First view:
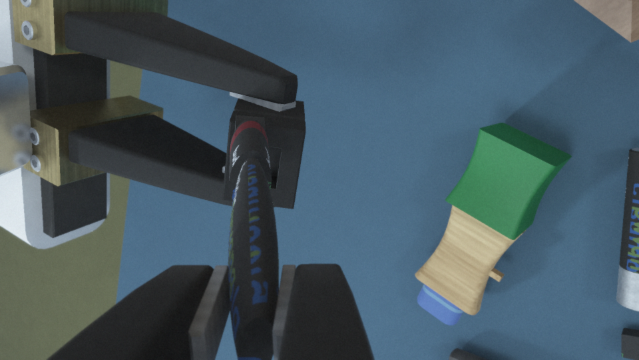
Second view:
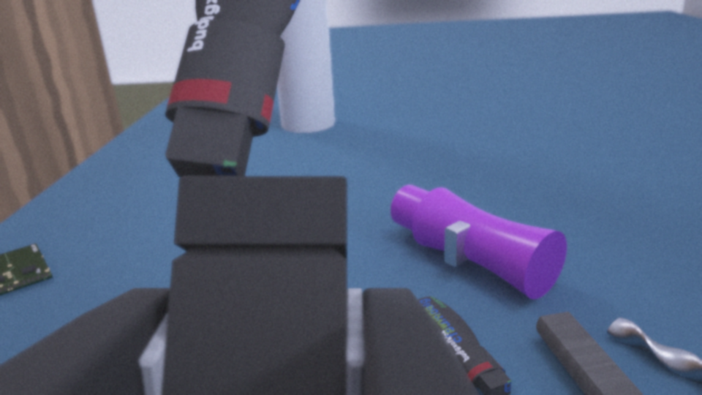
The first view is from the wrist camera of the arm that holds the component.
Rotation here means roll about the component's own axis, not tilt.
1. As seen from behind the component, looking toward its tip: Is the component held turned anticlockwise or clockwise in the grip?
Clockwise
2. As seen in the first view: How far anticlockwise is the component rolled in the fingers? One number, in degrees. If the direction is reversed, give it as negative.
-9.6
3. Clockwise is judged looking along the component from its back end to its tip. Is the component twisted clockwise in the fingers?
Yes
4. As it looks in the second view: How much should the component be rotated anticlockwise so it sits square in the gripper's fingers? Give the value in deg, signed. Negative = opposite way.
-9.6
